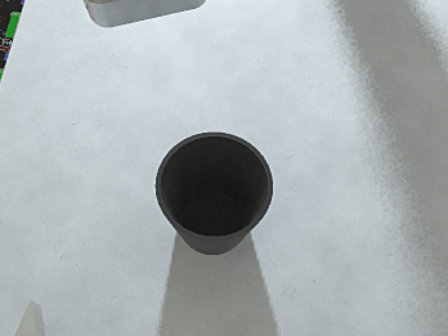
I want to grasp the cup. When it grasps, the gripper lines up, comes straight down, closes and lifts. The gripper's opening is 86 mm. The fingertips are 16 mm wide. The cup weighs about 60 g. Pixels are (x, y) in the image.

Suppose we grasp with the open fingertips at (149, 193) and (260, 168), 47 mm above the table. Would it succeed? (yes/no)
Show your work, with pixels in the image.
Way in: clear.
The fingers overlap it by 31 mm from their tips.
Width at the pads: 76 mm
Once gripped, the pads press on it about 5° from head-on.
Weight: about 60 g
Center of mass: (213, 206), 18 mm horizontally from the middle of where it's gripped
The pads can hold that.
Answer: yes
